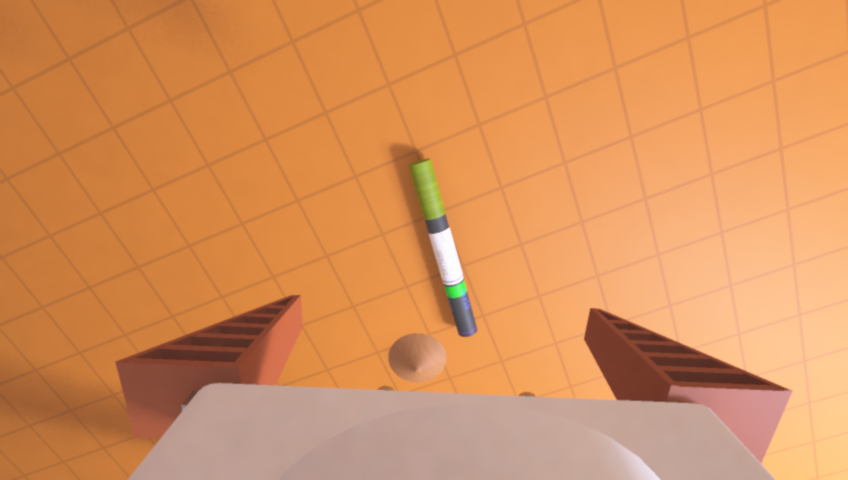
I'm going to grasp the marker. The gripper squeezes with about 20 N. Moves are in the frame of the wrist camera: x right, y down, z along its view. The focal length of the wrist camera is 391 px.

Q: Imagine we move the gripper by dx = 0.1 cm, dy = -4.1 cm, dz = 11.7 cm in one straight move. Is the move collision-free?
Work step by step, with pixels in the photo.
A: Path of the gripper's tip: (444, 317) to (437, 223)
Height above the table: 15.0 cm to 2.6 cm
Nothing is in the way.
Answer: Yes.

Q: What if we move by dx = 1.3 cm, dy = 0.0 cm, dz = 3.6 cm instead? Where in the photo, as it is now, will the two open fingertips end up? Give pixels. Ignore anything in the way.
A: (352, 297) and (582, 307)

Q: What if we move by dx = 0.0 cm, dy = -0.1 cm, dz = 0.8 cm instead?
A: (307, 305) and (578, 317)

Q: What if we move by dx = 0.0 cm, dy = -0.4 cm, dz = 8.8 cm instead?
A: (347, 277) and (526, 285)
